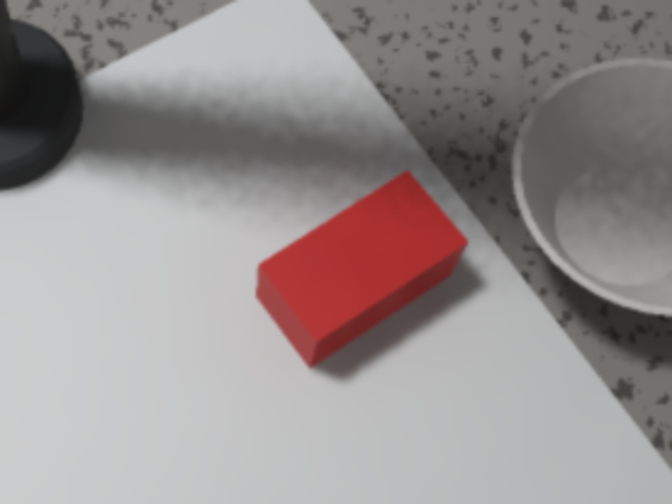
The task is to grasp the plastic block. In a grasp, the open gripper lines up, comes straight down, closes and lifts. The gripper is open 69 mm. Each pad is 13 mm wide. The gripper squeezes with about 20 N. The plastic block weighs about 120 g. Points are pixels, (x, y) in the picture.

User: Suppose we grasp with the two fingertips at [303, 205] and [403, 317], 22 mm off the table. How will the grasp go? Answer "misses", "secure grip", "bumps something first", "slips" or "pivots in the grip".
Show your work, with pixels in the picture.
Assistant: Way in: clear.
The fingers overlap it by 16 mm from their tips.
Width at the pads: 43 mm
Once gripped, the pads press on it head-on.
Weight: about 120 g
Center of mass: [358, 270], 1 mm horizontally from the middle of where it's gripped
The pads can hold that.
Answer: secure grip
